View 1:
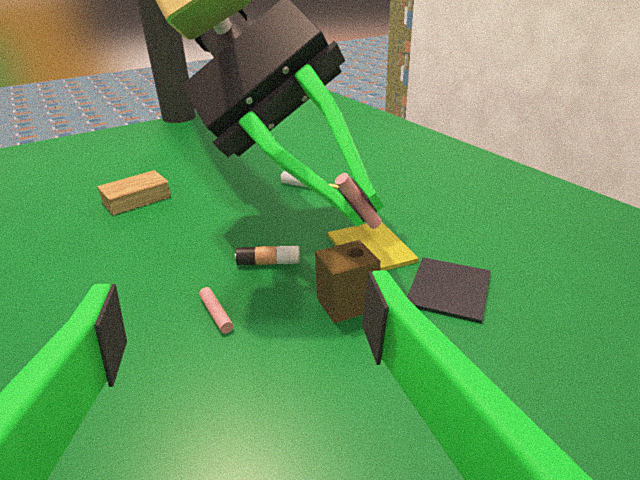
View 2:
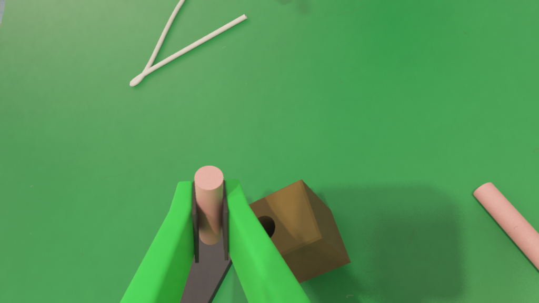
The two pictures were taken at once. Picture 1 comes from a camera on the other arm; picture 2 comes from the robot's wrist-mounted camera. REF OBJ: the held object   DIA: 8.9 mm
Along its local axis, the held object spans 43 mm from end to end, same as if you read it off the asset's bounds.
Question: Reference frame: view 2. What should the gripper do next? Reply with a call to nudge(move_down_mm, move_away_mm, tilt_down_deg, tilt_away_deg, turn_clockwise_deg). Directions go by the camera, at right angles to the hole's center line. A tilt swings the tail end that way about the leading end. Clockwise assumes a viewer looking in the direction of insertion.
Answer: nudge(-12.7, -9.2, 22, 26, 0)
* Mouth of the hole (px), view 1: [355, 252]
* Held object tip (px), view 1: [375, 223]
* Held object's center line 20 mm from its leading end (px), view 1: [360, 203]
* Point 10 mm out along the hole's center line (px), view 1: [355, 239]
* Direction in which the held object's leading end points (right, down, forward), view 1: [0.55, 0.60, 0.58]
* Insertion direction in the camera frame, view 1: [0.03, 0.85, 0.53]
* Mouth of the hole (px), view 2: [263, 228]
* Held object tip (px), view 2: [210, 234]
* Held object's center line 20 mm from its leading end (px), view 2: [210, 211]
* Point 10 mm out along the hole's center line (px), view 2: [251, 221]
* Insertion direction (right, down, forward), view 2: [0.45, 0.46, 0.76]
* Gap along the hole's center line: 17.5 mm
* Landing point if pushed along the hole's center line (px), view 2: [233, 245]
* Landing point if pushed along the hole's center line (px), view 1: [374, 245]
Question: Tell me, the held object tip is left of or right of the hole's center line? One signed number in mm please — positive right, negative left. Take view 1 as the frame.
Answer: 12.8
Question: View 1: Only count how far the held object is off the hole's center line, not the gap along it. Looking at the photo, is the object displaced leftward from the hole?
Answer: No
